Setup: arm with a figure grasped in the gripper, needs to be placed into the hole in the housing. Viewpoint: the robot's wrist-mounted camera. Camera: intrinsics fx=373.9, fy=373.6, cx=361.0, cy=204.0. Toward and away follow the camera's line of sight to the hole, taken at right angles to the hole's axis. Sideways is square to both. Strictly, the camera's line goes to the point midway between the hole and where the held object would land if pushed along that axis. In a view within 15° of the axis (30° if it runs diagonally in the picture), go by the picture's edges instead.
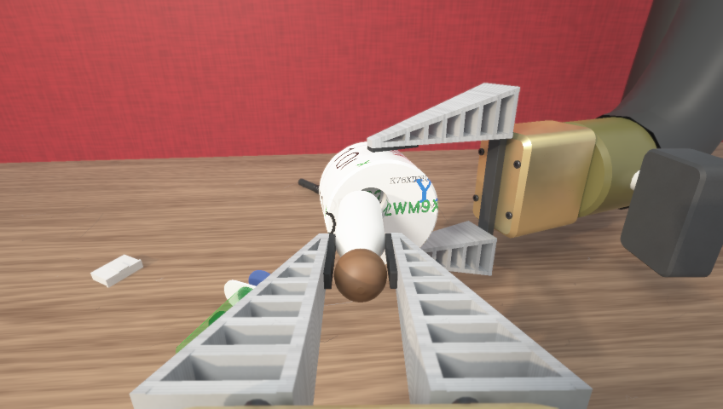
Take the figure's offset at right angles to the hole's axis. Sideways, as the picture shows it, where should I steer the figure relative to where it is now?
Further right

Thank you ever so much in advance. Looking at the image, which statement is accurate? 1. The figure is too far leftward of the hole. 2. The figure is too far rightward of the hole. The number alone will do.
1

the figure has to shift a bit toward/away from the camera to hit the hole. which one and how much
away, 5.9 mm

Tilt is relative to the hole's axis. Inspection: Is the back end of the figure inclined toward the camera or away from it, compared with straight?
The back end is inclined 4° toward the camera.

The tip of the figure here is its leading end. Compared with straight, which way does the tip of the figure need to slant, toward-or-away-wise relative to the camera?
Toward the camera

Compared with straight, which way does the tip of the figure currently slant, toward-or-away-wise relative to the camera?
Away from the camera

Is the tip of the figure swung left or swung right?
It's swung right.

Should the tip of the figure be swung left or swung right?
It should be swung left.
